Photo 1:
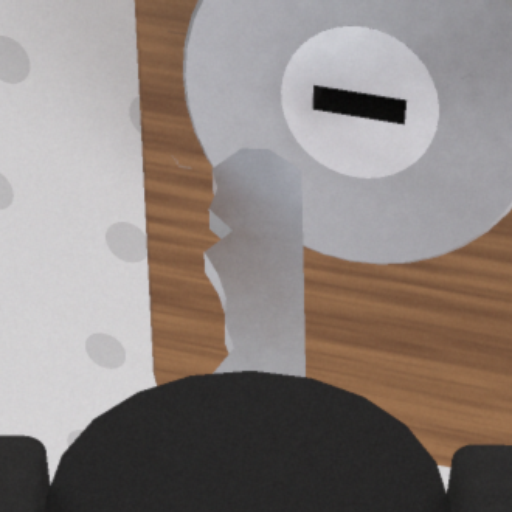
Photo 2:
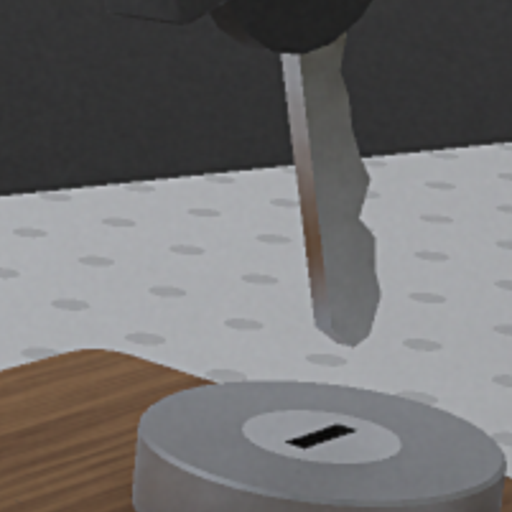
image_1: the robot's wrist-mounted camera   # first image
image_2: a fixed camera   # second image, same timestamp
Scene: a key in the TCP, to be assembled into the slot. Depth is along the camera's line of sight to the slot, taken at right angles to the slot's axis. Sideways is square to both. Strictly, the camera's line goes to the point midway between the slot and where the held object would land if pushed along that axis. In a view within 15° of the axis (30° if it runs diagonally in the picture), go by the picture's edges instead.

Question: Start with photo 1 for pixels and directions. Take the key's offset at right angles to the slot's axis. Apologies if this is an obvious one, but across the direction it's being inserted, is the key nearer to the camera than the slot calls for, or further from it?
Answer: further
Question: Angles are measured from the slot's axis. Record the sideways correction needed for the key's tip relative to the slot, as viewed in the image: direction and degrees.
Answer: Right, 16°
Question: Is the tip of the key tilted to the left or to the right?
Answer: The tip is tilted to the left.
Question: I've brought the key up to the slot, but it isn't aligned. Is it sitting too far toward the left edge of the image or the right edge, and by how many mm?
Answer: The left edge, 5.3 mm
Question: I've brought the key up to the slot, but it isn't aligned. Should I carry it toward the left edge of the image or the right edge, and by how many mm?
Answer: The right edge, 5.3 mm
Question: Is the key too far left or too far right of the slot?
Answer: left
